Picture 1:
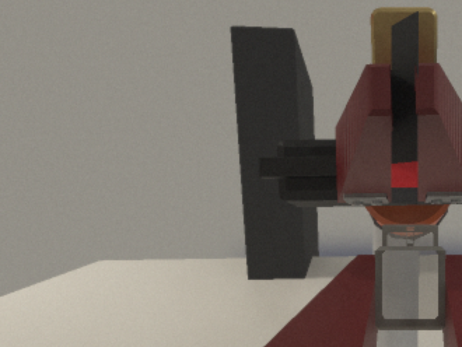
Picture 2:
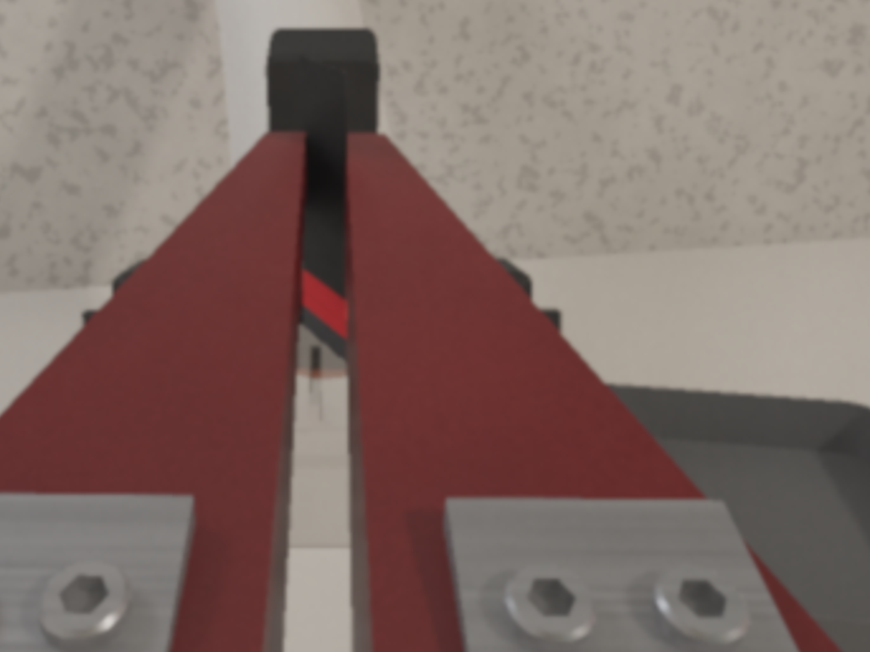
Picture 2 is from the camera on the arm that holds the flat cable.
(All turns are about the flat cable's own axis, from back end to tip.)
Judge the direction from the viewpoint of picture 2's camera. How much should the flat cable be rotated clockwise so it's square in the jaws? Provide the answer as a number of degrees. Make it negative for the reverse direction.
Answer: 31
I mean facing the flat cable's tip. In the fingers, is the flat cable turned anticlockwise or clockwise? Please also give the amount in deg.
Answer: 31° clockwise
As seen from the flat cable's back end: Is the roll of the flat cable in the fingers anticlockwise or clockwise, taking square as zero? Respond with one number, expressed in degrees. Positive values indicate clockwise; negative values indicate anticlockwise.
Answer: -31
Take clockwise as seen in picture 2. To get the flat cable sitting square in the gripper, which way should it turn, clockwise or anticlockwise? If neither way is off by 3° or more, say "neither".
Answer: clockwise
